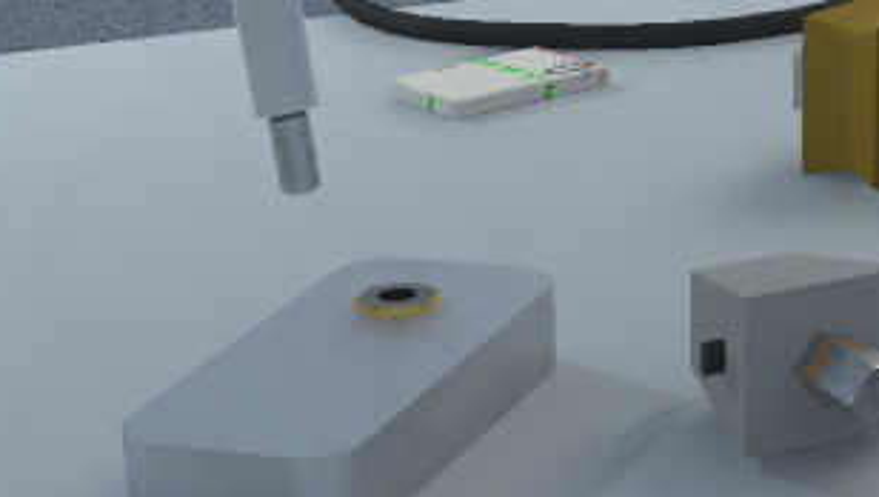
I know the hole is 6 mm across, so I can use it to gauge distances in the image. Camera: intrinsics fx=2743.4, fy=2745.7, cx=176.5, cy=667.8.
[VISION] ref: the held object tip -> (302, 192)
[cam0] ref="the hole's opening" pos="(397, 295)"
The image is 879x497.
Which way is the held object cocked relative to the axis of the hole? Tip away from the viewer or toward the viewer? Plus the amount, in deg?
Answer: 8 deg toward
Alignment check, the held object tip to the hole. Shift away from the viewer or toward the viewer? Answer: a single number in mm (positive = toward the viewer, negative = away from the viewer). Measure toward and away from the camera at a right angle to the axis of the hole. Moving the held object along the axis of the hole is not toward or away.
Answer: -29.6
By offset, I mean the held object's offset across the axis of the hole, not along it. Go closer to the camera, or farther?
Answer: Farther.
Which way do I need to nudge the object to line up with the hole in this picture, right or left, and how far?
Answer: Right, 12.3 mm
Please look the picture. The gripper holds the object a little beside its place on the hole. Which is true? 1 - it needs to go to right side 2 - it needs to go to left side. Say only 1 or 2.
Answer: 1
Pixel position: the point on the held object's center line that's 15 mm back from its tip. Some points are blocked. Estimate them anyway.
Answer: (281, 80)
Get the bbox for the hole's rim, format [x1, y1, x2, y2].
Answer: [376, 288, 417, 301]
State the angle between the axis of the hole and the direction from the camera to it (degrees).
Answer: 72
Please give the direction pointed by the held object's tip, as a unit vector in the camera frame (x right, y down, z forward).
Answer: [0.20, 0.94, 0.29]
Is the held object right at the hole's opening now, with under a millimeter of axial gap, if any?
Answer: no
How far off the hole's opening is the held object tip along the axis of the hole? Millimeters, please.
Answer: 25.1 mm
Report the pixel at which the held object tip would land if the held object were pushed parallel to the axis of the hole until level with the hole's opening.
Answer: (315, 368)
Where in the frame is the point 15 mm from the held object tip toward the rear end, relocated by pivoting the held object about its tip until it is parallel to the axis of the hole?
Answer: (293, 81)
